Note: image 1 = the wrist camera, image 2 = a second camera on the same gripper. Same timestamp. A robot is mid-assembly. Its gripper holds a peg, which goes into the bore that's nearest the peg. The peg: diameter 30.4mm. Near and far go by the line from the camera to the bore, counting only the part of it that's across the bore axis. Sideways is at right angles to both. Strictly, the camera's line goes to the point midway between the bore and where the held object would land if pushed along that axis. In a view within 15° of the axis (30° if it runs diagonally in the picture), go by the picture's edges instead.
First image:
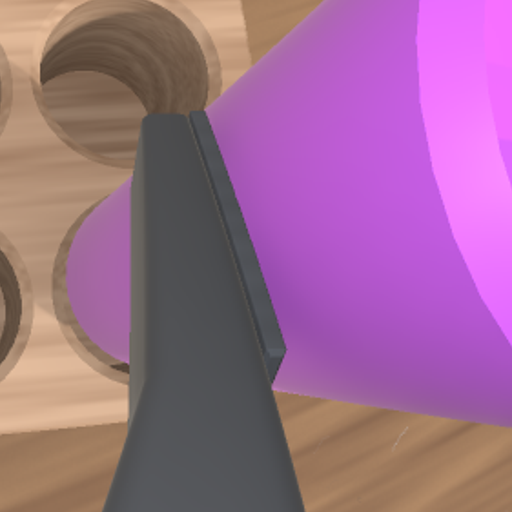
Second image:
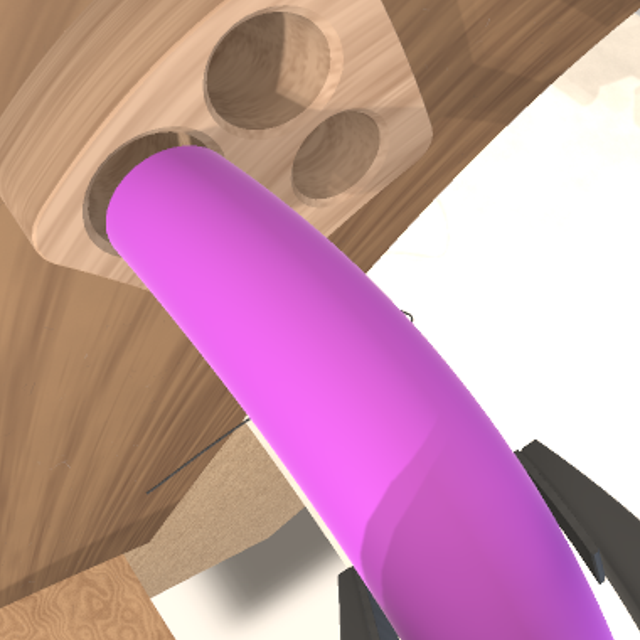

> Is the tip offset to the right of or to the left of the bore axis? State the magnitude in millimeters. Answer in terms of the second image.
0 mm
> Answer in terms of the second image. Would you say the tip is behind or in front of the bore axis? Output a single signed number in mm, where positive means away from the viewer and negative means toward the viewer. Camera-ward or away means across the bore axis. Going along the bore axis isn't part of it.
1
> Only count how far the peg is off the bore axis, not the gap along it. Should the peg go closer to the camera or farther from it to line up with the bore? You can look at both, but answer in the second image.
Closer
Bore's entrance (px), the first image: (152, 286)
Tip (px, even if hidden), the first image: (154, 276)
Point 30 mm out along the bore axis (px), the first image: (198, 275)
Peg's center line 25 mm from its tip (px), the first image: (192, 265)
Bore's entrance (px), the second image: (158, 195)
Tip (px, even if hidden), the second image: (168, 202)
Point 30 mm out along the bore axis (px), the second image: (236, 269)
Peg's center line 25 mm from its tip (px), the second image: (233, 263)
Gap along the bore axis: 2 mm
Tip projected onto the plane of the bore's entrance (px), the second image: (163, 198)
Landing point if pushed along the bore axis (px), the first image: (151, 277)
